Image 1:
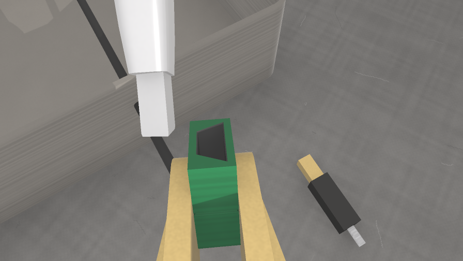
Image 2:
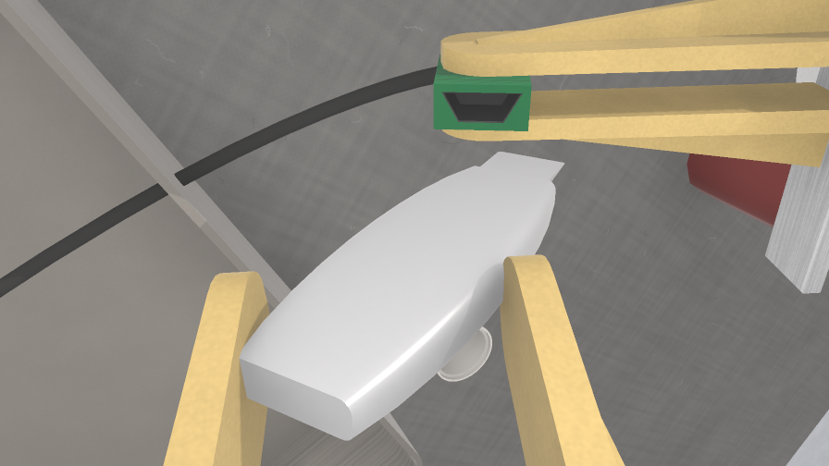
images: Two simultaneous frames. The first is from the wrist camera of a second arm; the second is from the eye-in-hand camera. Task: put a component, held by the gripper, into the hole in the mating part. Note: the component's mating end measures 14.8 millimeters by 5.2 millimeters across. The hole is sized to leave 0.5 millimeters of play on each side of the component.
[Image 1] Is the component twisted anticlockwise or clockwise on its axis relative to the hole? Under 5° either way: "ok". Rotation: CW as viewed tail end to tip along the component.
ok

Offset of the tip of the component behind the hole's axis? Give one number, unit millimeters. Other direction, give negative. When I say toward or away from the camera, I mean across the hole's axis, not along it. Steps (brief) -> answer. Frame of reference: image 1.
Image 1: tip at (159, 133), hole at (210, 141)
Image 2: tip at (531, 167), hole at (481, 107)
Let g be the gap along the axis, d the offset away from image 1's camera, and s the offset to the right in image 1
s ≈ -10.7 mm
In image 1 it looks 2.5 mm out along the axis: 0.85 g + 0.53 d + 0.04 s = 2.5
In image 2 it looks 10.6 mm across the axis (right is positive): -1.0 d - 0.06 s = 10.6
Solving: g = 9.7 mm, d = -10.0 mm
Final answer: -10.0

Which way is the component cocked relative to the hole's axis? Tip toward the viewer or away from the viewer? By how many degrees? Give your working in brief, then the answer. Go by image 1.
If it were straight, the component would be seen about 60° from end-on
It's seen about 85° from end-on
Its tail end leans 85 - 60 = 25° away from the viewer, so its tip points toward the viewer
Final answer: Toward, 25°

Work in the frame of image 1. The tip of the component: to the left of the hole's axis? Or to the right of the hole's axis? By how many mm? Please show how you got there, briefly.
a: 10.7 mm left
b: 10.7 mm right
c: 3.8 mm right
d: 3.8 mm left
Tip at (159, 133), hole at (210, 141)
Gap along the axis ≈ 9.7 mm
Pushed straight in, it lands at (165, 172)
Its miss has a component of 48.4 px to the left
Scale that way ≈ 4.53 px/mm
Offset = 48.4 / 4.53 = 10.7 mm
Final answer: a
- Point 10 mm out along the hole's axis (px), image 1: (207, 103)
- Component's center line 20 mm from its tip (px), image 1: (149, 28)
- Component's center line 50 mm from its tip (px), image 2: (412, 281)
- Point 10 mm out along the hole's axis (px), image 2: (481, 124)
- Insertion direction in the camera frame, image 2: [0.09, -0.50, 0.86]
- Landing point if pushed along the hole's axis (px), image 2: (528, 150)

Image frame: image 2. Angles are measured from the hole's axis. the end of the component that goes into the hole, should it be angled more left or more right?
left

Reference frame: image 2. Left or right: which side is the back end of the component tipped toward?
Left

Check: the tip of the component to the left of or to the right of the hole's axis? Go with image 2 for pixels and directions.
Right

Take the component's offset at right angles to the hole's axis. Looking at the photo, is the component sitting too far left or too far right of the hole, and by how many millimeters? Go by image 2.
Too far right, 9.6 mm
